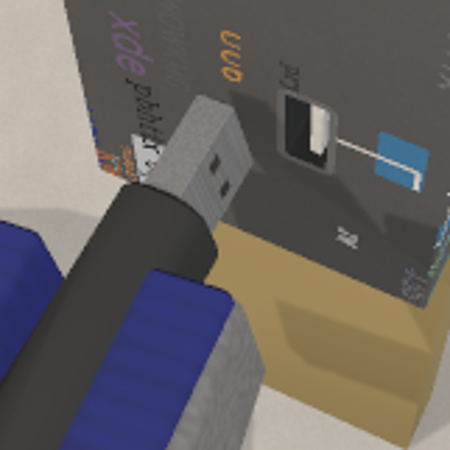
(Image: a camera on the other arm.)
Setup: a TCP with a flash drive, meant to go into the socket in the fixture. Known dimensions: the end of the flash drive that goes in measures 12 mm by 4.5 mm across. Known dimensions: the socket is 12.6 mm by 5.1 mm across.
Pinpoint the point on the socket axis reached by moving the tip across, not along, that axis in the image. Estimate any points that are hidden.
(294, 153)
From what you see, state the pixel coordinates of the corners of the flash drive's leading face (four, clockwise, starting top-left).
(197, 91), (234, 105), (255, 161), (220, 148)
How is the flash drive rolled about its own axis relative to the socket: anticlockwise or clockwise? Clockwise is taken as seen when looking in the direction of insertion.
anticlockwise
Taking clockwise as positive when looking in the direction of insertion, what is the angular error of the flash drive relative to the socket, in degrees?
-8.9°
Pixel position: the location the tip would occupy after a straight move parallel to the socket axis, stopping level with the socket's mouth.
(238, 107)
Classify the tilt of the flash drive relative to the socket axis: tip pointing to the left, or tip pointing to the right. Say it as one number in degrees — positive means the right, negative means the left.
0.8
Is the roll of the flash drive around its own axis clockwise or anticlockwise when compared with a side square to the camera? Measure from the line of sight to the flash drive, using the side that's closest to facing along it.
anticlockwise
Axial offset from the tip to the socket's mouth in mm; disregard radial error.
2.8 mm
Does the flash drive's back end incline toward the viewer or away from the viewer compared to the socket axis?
away
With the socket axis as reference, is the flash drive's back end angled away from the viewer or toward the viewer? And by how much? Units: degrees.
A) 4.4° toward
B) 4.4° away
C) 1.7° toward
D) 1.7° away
B
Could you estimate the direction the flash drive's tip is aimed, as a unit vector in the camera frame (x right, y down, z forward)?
[0.46, -0.80, 0.38]
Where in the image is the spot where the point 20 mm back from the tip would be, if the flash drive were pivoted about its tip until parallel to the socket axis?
(139, 279)
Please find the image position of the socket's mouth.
(306, 133)
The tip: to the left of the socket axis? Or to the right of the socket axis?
left
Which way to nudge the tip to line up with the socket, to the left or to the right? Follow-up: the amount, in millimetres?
7.7 mm right
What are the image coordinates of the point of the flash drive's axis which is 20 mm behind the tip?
(135, 281)
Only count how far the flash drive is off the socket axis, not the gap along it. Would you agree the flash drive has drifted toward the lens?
No
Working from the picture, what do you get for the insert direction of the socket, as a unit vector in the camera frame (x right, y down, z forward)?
[0.43, -0.78, 0.45]
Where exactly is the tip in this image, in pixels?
(227, 127)
